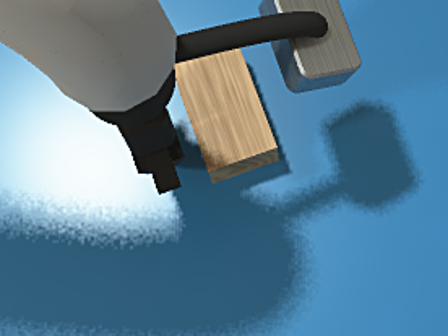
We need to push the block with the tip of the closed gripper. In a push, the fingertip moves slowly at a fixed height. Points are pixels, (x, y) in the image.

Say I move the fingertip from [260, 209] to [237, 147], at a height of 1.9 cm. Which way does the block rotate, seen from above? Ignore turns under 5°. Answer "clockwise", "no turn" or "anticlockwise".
no turn
